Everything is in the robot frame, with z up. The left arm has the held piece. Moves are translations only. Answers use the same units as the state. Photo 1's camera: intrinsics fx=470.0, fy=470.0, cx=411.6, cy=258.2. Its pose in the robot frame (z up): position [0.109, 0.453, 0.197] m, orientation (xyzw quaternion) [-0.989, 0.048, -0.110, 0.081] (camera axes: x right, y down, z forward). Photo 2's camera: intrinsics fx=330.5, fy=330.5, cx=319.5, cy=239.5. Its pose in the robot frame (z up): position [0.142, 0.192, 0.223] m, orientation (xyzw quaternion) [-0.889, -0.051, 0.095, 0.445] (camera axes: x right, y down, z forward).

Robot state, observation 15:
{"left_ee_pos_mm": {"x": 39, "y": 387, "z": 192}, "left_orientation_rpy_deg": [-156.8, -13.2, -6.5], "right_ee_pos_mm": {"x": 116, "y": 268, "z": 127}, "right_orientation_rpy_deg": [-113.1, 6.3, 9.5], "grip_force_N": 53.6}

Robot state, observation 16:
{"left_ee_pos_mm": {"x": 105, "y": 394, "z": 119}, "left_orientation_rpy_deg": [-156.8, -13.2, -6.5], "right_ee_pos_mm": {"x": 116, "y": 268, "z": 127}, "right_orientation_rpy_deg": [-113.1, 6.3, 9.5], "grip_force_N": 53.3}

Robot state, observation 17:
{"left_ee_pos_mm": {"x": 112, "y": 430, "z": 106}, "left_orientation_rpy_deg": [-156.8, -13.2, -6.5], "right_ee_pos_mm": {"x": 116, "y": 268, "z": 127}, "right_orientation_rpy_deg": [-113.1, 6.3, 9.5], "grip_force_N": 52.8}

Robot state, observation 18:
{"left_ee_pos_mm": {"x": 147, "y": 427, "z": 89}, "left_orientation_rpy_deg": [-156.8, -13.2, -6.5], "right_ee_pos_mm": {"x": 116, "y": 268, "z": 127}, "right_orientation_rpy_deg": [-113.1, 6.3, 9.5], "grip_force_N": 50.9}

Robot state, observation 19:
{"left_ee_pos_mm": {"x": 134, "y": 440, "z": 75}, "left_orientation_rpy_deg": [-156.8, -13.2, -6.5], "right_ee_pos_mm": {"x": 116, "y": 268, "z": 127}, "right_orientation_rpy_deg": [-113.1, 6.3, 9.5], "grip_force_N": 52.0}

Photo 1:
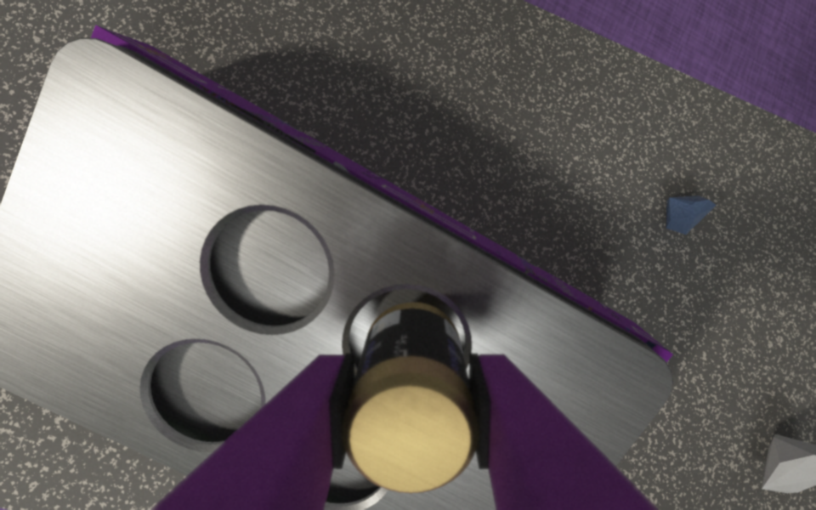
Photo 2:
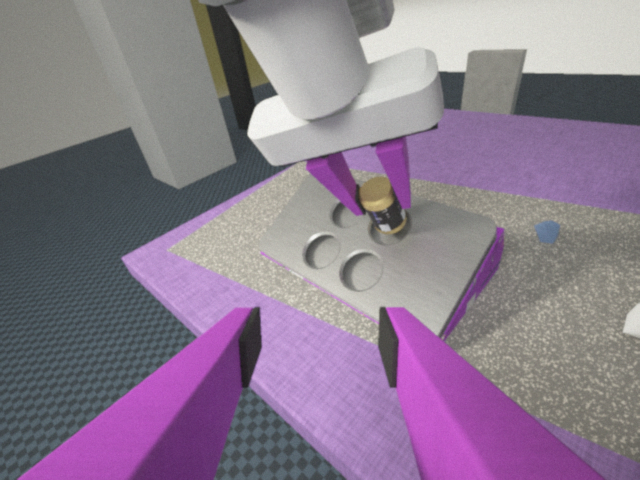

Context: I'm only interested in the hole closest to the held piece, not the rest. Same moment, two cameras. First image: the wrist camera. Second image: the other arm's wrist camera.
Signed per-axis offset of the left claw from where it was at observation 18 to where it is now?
{"x": -13, "y": 13, "z": -14}
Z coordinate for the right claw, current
127 mm
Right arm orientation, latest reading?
[-113.1, 6.3, 9.5]
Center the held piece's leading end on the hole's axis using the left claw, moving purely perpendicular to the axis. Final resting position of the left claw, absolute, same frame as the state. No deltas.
{"x": 132, "y": 438, "z": 74}
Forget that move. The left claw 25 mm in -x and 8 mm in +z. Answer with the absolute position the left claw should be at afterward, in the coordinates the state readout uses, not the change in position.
{"x": 109, "y": 440, "z": 83}
